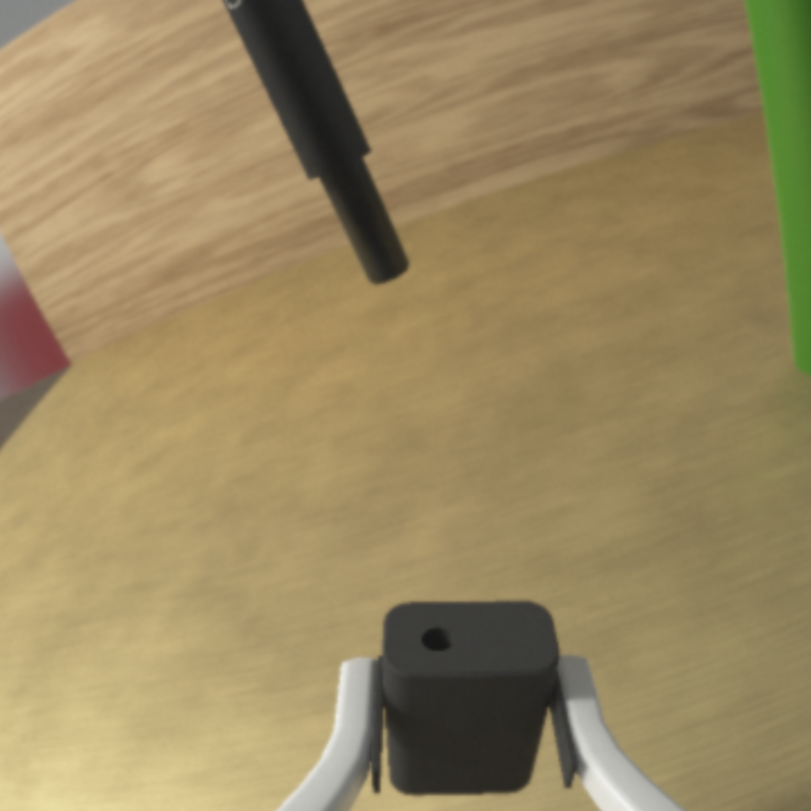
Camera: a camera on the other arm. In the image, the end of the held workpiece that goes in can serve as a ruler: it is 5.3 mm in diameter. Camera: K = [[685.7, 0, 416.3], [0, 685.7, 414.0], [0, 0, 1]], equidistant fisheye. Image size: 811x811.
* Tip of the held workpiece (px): (390, 274)
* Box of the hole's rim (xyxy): [421, 627, 454, 651]
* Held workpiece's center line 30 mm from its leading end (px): (277, 30)
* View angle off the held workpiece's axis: 72.1 degrees
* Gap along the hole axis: 66.0 mm
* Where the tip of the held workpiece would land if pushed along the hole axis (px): (398, 666)
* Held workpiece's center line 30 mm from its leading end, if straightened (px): (387, 5)

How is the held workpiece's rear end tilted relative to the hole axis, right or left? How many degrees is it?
Left, 22.1 degrees

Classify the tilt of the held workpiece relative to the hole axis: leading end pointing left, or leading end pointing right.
Right

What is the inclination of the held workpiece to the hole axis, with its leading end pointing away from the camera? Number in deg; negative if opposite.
3.0

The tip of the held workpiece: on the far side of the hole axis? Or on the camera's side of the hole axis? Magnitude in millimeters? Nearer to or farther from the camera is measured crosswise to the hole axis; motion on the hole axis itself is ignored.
Camera's side, 6.2 mm

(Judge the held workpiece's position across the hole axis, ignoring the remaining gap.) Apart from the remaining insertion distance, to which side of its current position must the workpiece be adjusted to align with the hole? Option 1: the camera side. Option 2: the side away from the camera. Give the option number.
2
